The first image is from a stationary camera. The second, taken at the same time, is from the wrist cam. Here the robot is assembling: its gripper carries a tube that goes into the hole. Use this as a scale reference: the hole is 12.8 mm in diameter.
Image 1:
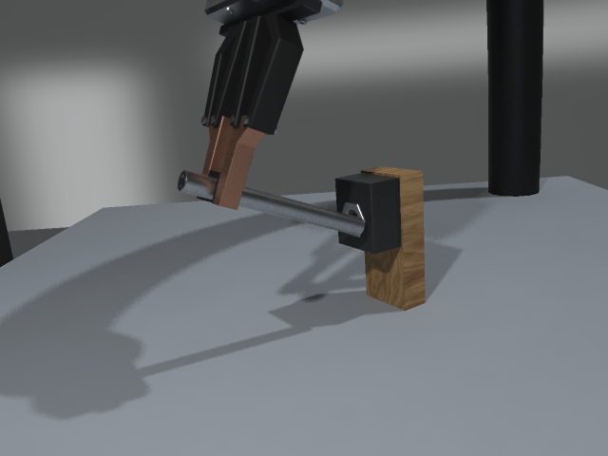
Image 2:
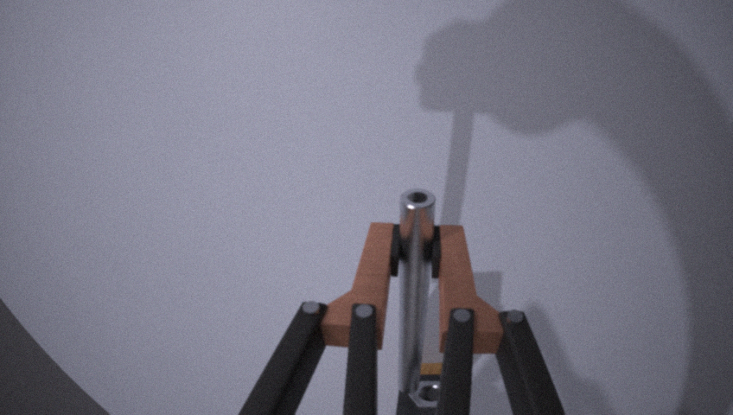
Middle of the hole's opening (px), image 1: (351, 219)
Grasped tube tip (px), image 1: (358, 226)
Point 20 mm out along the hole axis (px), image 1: (327, 225)
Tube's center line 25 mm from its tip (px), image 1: (327, 218)
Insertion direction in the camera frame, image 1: [0.82, -0.20, 0.54]
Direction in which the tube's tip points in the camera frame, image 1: [0.82, 0.20, 0.54]
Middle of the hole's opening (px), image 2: (431, 393)
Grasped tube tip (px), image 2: (408, 384)
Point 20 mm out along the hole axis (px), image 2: (432, 364)
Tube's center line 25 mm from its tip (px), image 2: (410, 360)
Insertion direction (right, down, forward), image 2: [0.06, 0.97, 0.22]
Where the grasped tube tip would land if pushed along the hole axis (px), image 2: (408, 391)
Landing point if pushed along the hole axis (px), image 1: (364, 225)
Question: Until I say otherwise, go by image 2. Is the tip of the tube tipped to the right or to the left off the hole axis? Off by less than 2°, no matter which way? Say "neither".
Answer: Left
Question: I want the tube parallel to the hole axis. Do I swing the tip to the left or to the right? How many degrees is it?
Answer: 3.0° right
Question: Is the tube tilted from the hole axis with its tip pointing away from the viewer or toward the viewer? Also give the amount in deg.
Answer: 22.8° away
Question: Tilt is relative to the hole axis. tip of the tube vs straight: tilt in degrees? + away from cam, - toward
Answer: +22.8°
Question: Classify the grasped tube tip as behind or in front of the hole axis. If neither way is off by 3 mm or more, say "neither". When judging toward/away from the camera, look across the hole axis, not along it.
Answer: neither
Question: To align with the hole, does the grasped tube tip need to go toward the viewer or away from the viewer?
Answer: Toward
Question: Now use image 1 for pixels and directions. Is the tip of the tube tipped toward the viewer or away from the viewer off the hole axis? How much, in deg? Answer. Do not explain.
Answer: 3.8° away
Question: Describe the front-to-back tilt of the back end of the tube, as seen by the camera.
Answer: Leaning toward the camera
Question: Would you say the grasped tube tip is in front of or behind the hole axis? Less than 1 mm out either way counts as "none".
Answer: In front
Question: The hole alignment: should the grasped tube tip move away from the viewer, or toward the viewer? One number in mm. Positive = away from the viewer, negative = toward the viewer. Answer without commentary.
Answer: 11
